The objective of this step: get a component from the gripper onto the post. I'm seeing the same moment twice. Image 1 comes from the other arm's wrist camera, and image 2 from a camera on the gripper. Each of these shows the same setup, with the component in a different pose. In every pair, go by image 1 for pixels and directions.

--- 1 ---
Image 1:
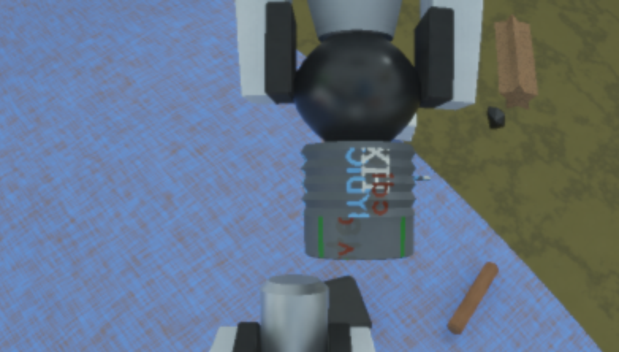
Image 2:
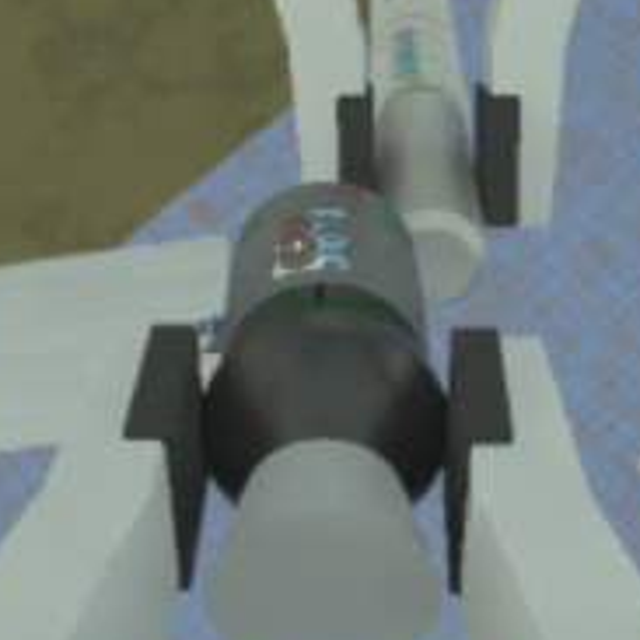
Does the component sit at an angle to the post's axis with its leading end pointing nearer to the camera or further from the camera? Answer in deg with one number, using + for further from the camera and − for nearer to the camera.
-2

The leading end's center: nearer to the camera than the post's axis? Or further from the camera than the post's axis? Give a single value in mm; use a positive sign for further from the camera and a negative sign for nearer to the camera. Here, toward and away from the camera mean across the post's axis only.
-4.8

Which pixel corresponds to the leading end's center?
(359, 253)

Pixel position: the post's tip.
(294, 279)

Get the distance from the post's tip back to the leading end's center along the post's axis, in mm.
7.3 mm

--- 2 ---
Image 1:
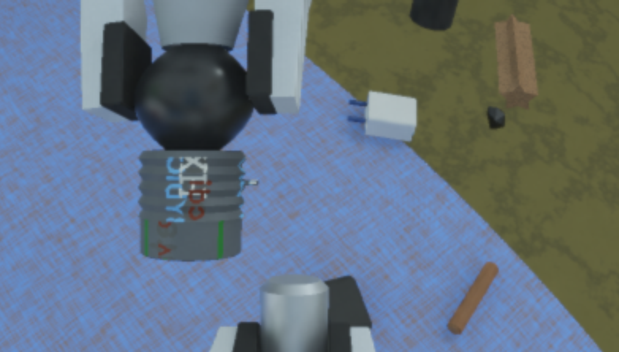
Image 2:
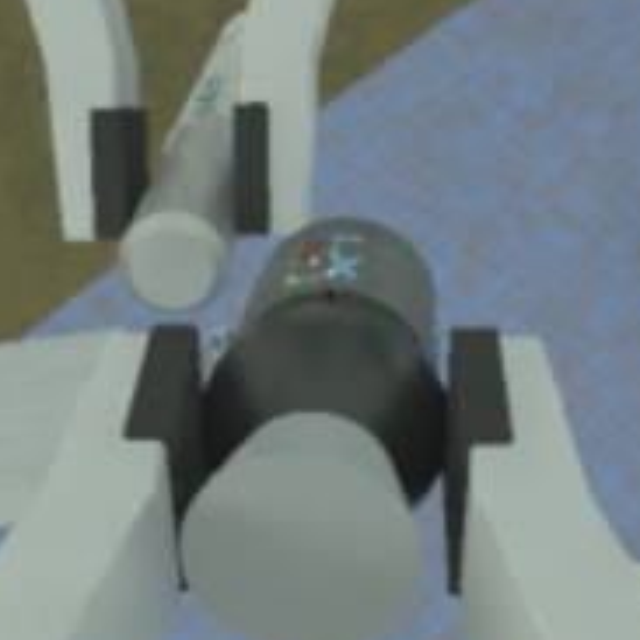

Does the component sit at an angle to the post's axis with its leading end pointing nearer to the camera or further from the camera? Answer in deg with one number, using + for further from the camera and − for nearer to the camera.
1

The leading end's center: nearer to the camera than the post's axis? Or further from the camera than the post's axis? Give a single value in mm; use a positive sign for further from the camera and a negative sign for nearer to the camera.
5.6

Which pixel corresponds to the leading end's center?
(190, 251)

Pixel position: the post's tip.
(294, 279)

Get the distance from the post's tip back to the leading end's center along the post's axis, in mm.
6.5 mm
